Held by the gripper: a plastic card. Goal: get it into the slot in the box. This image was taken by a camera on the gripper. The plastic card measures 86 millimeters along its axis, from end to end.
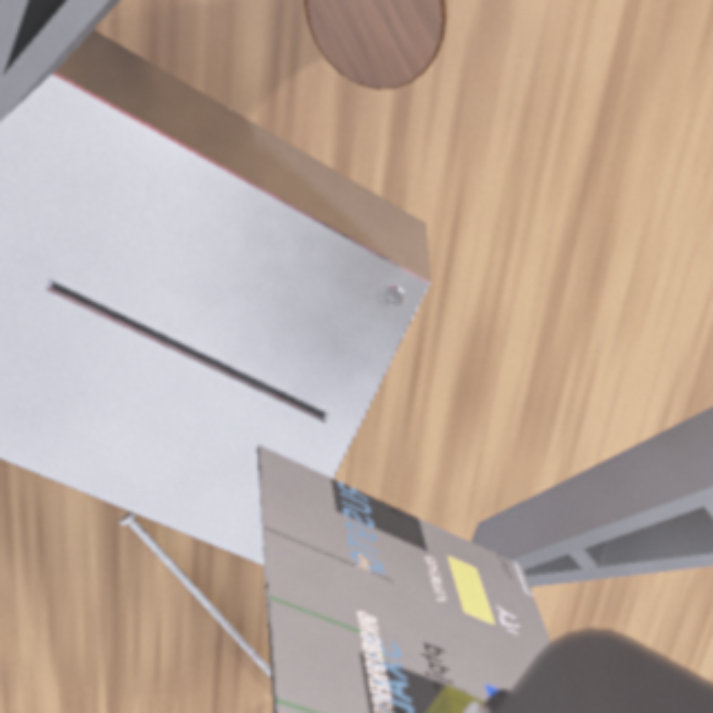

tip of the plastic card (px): (398, 510)
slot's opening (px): (195, 355)
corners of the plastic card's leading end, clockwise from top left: (266, 447), (515, 561), (513, 565), (264, 451)
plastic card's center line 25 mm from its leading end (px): (416, 583)
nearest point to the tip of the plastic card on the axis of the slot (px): (163, 440)
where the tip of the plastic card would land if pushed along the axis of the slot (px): (397, 421)
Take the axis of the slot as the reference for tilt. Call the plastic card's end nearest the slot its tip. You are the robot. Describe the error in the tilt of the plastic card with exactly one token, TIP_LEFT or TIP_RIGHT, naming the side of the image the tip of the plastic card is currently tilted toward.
TIP_LEFT
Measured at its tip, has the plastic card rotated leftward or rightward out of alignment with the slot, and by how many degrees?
Leftward, 7°
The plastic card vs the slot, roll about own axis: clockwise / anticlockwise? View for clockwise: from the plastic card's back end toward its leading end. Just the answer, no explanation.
clockwise
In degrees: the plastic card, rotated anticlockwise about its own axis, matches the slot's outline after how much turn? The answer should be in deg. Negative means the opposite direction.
+3
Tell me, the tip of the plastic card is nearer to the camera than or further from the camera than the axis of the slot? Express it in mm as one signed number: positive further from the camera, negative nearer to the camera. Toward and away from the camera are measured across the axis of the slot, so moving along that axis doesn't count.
+3.4
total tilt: 7 deg
